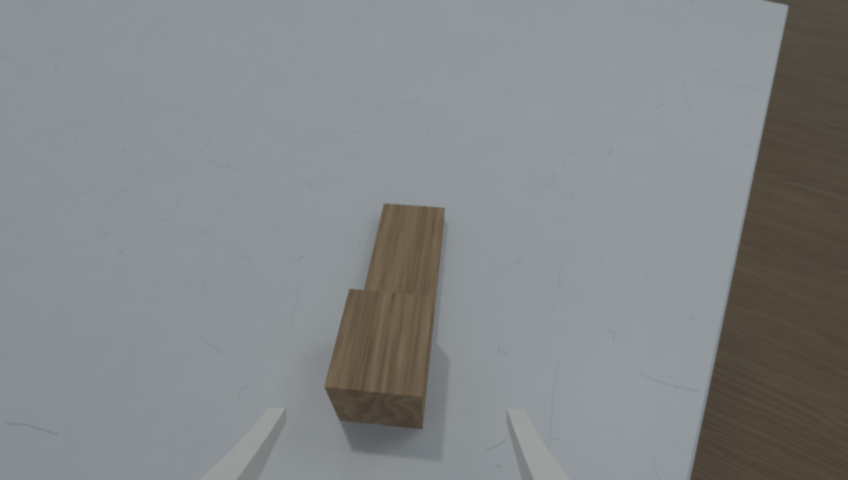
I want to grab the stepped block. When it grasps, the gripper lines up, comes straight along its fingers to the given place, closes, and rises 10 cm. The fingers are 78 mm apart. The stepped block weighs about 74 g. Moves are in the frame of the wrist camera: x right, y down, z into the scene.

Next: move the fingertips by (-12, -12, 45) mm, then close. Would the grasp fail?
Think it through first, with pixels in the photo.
Open fingertips: (289, 348) and (460, 349)
Their height above the table: 34 mm
Way in: clear.
The fingers overlap it by 14 mm from their tips.
Width at the pads: 42 mm
Once gripped, the pads press on it about 10° from head-on.
Weight: about 74 g
Center of mass: (393, 322)
The pads can hold that.
Answer: No.
